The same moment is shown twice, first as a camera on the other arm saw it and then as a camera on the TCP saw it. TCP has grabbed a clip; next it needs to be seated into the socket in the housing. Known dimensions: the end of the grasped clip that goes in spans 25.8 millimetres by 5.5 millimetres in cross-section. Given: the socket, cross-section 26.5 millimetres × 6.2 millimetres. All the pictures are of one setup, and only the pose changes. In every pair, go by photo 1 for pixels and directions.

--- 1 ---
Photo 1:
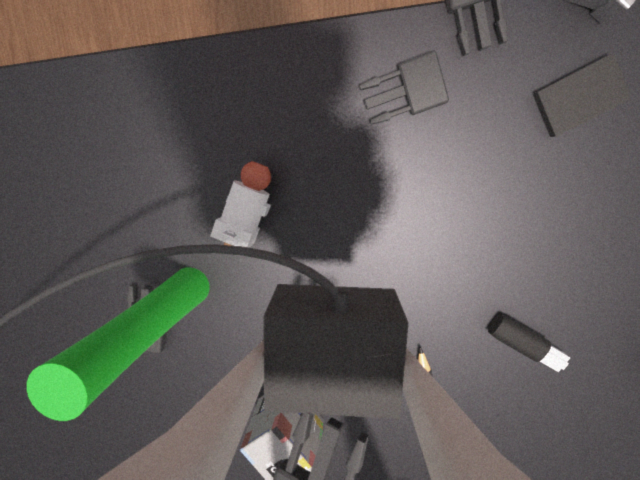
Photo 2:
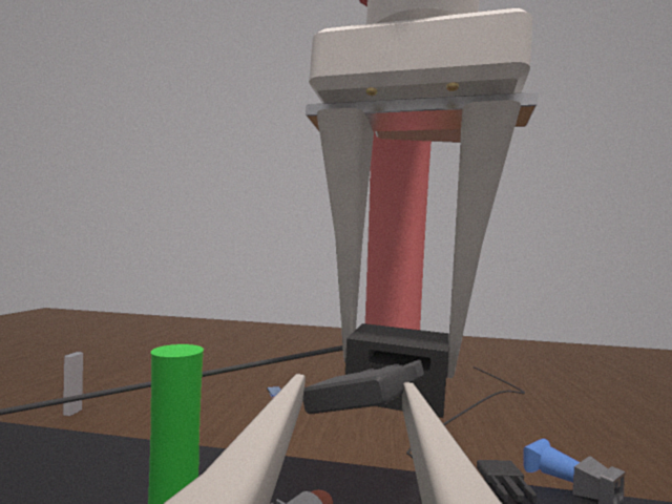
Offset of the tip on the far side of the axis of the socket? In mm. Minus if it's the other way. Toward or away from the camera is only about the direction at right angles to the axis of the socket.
1.9
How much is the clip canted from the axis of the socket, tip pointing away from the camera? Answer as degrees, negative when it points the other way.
7
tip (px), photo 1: (335, 423)
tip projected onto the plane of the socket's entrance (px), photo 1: (336, 398)

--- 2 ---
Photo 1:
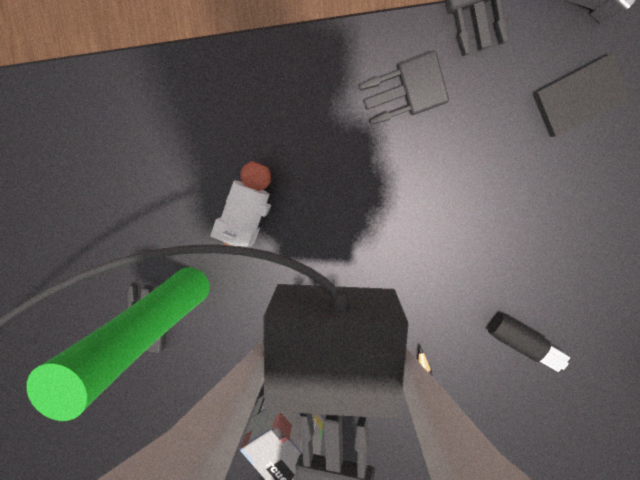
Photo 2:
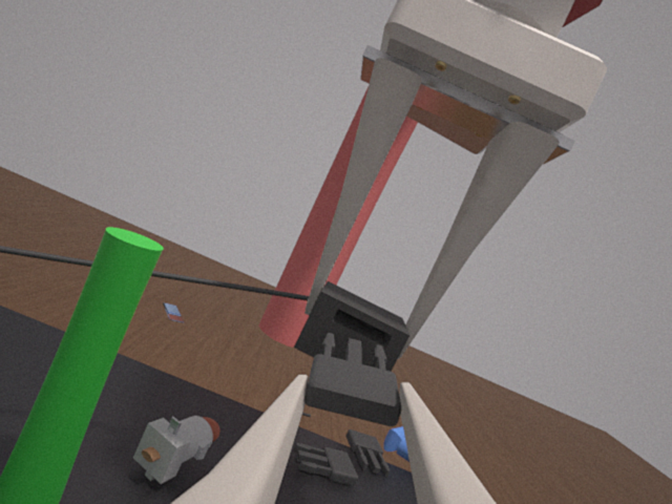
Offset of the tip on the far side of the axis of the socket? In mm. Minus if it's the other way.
5.8
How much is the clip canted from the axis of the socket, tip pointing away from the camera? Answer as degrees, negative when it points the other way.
-6
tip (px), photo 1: (332, 415)
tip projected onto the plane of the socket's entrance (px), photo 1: (333, 391)
